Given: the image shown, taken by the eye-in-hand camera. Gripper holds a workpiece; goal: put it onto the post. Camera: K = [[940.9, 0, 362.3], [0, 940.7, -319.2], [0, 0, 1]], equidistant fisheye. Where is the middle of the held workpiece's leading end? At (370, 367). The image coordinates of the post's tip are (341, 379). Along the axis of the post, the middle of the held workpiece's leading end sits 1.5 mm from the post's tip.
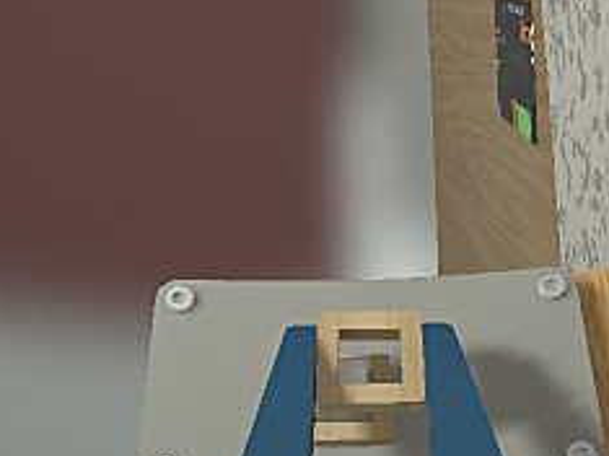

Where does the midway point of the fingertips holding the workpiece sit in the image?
(369, 333)

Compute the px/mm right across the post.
5.7

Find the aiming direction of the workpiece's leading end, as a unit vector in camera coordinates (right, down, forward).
[0.01, 0.88, 0.48]

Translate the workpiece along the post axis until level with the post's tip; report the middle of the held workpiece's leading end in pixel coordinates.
(370, 369)

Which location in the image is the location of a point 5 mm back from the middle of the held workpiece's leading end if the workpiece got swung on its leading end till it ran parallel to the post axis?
(369, 358)

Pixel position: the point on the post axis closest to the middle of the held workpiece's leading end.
(341, 377)

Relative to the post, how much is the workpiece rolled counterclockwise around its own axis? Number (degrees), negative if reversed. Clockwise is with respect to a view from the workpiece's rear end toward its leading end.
-1
